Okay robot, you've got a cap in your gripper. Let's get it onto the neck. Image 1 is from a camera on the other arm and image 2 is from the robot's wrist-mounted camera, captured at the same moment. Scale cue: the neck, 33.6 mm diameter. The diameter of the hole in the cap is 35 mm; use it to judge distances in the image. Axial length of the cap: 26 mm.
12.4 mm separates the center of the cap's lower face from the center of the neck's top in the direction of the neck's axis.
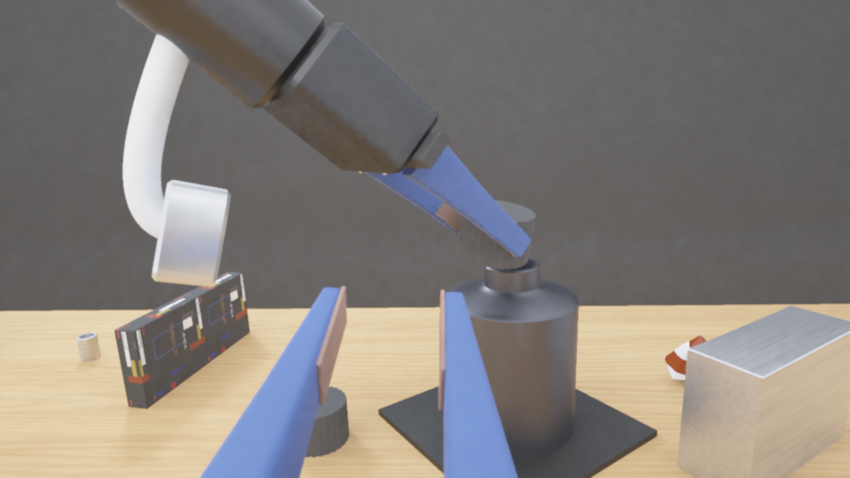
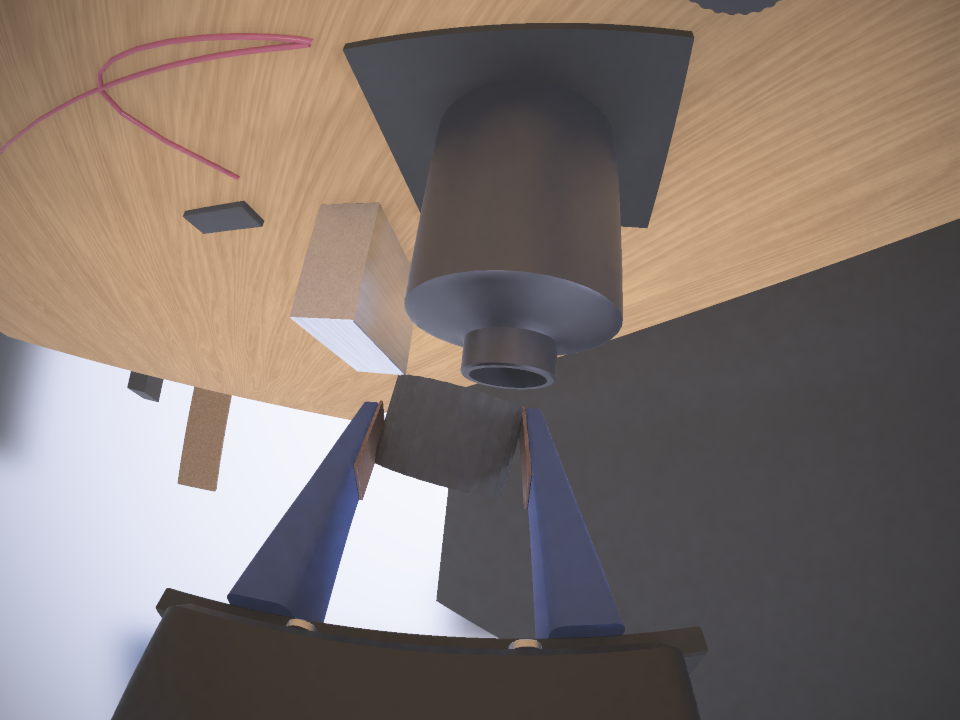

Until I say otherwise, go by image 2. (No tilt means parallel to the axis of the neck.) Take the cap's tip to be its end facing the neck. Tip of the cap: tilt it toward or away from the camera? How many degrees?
Away, 4°

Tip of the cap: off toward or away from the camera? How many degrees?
Toward, 4°

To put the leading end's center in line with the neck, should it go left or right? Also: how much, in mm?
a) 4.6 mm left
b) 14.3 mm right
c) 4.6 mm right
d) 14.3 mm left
b

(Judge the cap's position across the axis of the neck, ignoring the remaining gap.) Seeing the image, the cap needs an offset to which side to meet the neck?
The right

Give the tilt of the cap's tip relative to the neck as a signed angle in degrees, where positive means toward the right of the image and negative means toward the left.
+9°

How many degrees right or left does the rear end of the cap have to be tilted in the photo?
9° right.

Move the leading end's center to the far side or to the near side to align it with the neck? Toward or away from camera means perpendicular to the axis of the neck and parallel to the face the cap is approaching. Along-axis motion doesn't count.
Far side

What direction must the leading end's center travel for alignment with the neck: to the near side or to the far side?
Far side
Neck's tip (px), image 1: (511, 263)
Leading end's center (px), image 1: (492, 254)
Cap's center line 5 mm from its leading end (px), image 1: (493, 246)
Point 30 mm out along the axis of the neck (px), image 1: (512, 214)
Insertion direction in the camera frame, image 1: [0.03, 0.97, 0.24]
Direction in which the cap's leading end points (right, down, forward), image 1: [-0.10, 0.93, 0.35]
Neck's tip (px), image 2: (507, 378)
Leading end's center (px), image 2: (461, 395)
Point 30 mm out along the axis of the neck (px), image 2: (499, 464)
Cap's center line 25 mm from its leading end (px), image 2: (438, 476)
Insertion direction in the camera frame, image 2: [0.10, -0.96, 0.28]
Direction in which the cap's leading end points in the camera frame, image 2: [0.26, -0.94, 0.20]
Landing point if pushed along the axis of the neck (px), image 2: (465, 355)
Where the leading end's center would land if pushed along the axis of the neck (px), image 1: (492, 275)

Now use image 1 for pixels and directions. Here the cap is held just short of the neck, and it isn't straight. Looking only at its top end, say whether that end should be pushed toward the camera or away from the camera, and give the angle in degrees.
Away from the camera, 6°
